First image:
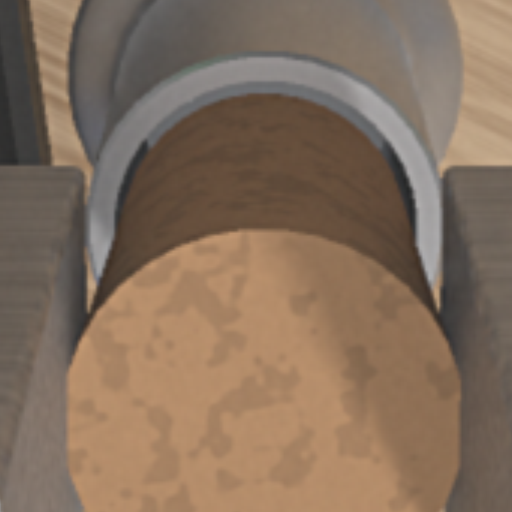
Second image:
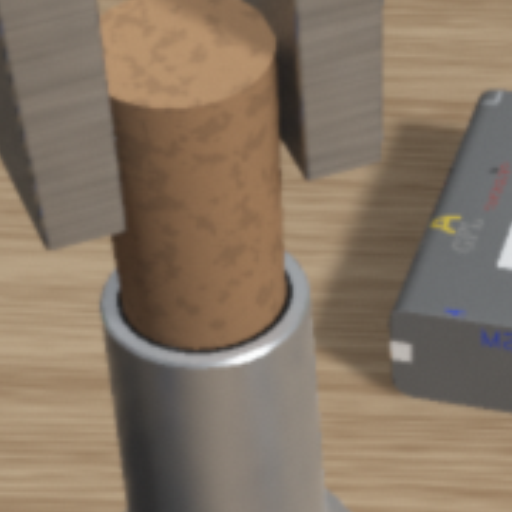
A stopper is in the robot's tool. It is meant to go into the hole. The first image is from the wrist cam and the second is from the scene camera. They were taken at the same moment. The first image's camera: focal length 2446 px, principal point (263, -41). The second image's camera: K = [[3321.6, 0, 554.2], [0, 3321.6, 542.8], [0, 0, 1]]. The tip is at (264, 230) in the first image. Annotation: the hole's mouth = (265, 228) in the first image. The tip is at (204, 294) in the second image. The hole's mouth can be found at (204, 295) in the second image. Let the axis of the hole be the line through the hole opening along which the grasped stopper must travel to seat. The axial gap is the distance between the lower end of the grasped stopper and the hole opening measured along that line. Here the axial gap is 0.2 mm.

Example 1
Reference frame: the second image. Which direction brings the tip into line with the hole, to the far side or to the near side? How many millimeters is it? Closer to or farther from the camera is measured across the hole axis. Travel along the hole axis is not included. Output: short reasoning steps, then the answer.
The second image: tip at (204, 294), hole at (204, 295)
The first image: tip at (264, 230), hole at (265, 228)
Let g be the gap along the axis, d the offset away from the second image's camera, and s the offset to the right in the second image
s ≈ -0.1 mm
In the second image it looks 0.1 mm out along the axis: 0.76 g + 0.65 d = 0.1
In the first image it looks 0.1 mm out along the axis: 0.29 g - 0.92 d + 0.25 s = 0.1
Solving: g = 0.2 mm, d = -0.1 mm
Final answer: far side, 0.1 mm

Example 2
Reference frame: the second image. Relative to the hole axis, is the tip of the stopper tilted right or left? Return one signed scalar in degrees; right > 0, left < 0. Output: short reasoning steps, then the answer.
Tip at (204, 294)
30 mm back along its center line: (183, 102)
If it were straight, that would be at (183, 102)
The difference has a component of 0.3 px left
At about 8.49 px/mm, that's 0.3 / 8.49 = 0.0 mm
Its tail end leans asin(0.0 / 30) = 0° that way
Final answer: 0

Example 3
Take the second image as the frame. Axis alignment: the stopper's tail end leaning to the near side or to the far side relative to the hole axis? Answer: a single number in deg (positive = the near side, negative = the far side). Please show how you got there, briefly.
If it were straight, the stopper would be seen about 49° from end-on
It's seen about 49° from end-on
Its tail end leans 49 - 49 = 0°
Final answer: 0

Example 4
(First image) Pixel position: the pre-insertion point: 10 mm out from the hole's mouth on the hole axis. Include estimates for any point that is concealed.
(266, 270)

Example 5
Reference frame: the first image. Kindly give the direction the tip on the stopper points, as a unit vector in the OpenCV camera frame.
[0.00, -0.18, 0.98]

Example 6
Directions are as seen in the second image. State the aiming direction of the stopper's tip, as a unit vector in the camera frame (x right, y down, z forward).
[0.01, 0.70, 0.71]

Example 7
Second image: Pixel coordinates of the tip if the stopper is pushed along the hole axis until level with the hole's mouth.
(204, 295)

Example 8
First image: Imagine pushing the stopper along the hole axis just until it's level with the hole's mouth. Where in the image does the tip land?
(264, 229)
